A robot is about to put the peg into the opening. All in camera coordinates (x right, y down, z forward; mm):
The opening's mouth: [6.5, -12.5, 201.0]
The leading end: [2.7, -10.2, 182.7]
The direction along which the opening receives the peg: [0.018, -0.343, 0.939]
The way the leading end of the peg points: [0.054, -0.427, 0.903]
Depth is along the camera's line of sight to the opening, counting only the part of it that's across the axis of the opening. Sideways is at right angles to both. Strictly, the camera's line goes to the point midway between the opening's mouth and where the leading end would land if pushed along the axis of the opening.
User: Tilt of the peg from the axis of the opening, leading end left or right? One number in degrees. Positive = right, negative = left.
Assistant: 2

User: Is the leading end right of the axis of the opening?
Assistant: No

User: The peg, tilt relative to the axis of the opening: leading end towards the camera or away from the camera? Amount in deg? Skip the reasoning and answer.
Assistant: 5° towards

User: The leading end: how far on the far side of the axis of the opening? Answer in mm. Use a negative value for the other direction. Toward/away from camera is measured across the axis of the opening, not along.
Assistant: -4
